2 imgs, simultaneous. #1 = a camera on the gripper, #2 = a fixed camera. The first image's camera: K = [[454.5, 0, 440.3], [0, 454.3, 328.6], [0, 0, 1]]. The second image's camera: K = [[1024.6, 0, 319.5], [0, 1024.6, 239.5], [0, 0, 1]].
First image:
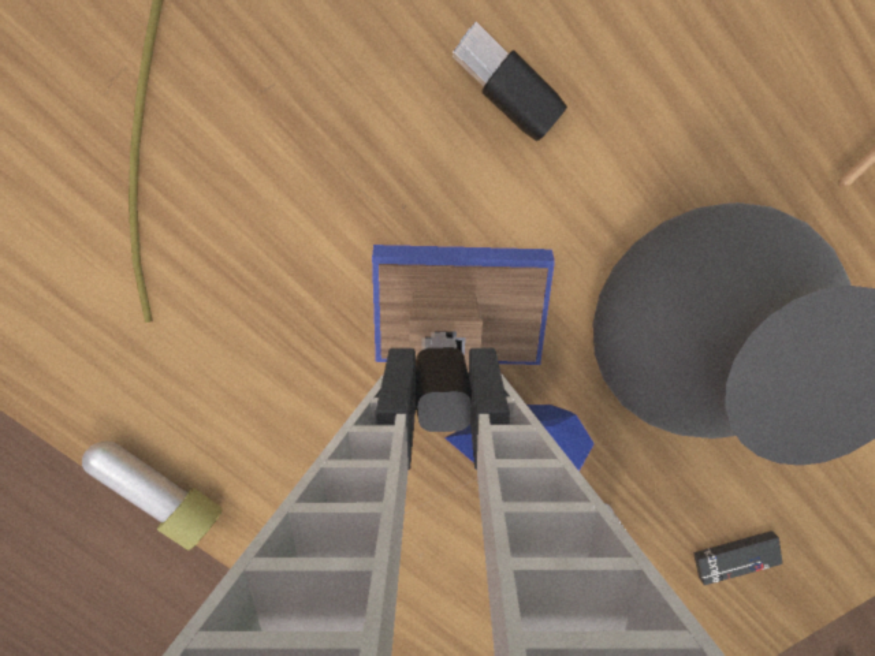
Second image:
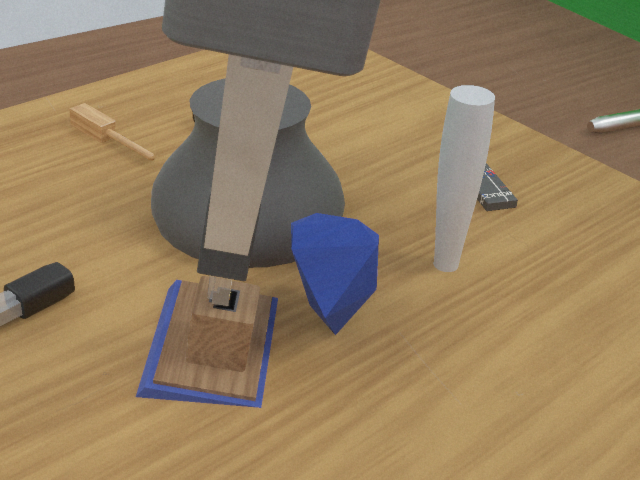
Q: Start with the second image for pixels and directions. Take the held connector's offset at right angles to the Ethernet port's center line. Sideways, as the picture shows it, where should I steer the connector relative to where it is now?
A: Further right
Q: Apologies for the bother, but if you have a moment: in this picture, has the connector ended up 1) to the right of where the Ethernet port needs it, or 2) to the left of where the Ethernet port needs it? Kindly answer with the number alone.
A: 2
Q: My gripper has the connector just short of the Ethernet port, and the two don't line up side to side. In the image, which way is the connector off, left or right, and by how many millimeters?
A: Left, 2 mm
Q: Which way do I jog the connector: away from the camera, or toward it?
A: away
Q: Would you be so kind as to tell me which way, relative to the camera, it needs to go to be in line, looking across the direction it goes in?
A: Away from the camera
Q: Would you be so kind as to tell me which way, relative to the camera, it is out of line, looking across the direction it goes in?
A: Toward the camera
